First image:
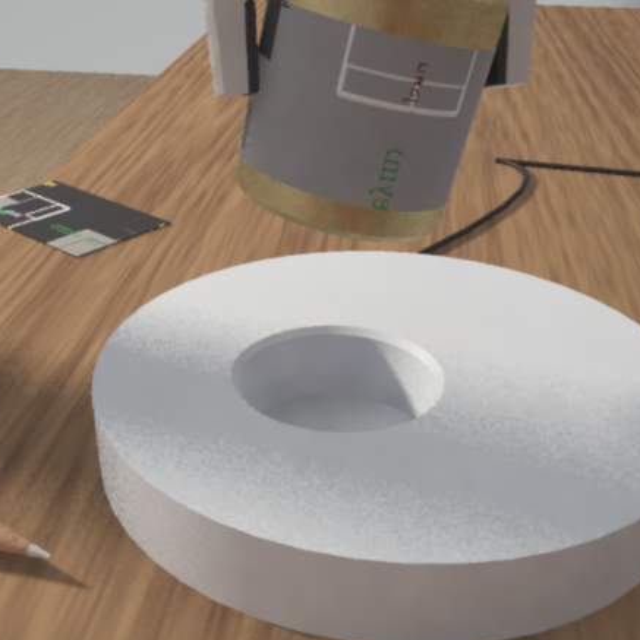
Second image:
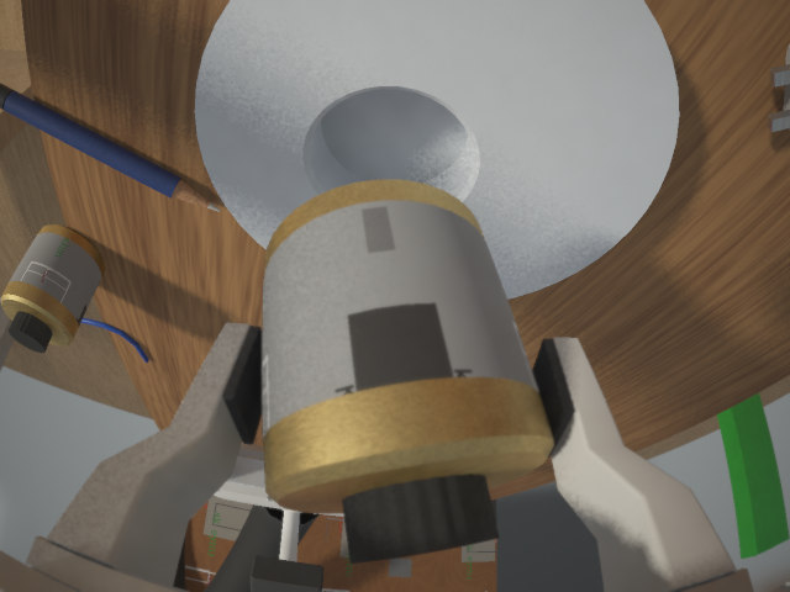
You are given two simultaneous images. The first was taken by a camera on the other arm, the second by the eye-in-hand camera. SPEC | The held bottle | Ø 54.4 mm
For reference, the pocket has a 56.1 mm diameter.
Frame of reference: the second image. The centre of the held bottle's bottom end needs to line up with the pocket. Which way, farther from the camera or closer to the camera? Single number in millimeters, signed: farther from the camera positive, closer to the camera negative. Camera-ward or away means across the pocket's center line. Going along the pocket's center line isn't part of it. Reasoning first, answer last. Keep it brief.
The second image: leading end at [374, 259], pocket at [390, 165]
The first image: leading end at [335, 203], pocket at [337, 373]
Let g be the gap along the axis, d the offset away from the second image's camera, and s the offset to the right in the second image
s ≈ -1.6 mm
In the second image it looks 23.6 mm out along the axis: 0.6 g + 0.8 d + 0.01 s = 23.6
In the first image it looks 44.1 mm out along the axis: 0.87 g - 0.49 d + 0.09 s = 44.1
Solving: g = 47.4 mm, d = -6.1 mm
=> 6.1

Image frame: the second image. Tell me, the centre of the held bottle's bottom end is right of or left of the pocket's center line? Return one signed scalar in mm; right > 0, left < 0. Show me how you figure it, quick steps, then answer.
Leading end at [374, 259], pocket at [390, 165]
Gap along the axis ≈ 47.5 mm
Pushed straight in, it lands at [387, 150]
Its miss has a component of 4.7 px left
Scale that way ≈ 3.01 px/mm
Offset = 4.7 / 3.01 = 1.6 mm
=> -1.6

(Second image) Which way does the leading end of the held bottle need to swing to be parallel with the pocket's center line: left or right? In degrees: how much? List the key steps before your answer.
Leading end at [374, 259]
50 mm back along its center line: [408, 459]
If it were straight, that would be at [354, 460]
The difference has a component of 53.5 px right
At about 5.24 px/mm, that's 53.5 / 5.24 = 10.2 mm
Its rear end leans asin(10.2 / 50) = 12° that way, so its leading end points left
=> right, 12°
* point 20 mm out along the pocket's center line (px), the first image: [340, 309]
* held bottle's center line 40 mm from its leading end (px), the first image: [377, 40]
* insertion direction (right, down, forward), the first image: [-0.01, 0.83, 0.56]
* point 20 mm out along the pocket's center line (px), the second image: [386, 204]
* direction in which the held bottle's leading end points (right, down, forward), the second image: [-0.16, -0.80, 0.58]
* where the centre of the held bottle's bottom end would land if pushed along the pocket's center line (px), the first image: [328, 363]

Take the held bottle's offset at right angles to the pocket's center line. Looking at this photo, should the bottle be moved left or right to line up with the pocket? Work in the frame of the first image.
It should be moved right.

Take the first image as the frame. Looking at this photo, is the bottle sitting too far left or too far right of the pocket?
It's sitting too far left.
